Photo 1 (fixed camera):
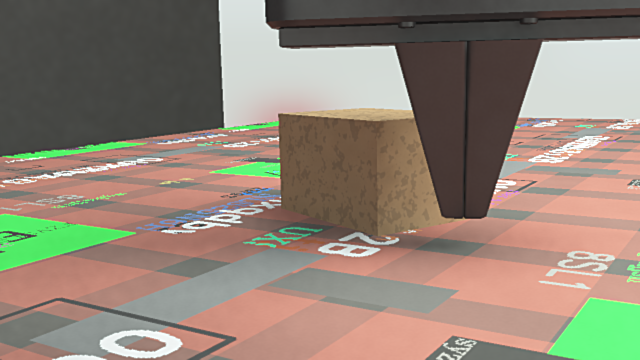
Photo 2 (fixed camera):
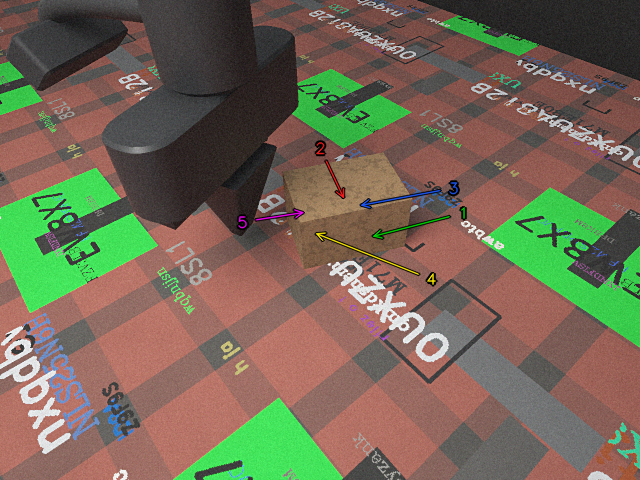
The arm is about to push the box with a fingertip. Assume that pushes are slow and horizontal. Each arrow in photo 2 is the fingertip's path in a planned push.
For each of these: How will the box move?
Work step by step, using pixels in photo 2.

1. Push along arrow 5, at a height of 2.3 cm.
Center of mass: (344, 209)
Path: (255, 219) to (302, 212)
The line of the push goes through the center of mass.
That leaves almost no lever to turn it.
Answer: It slides along with almost no turn.
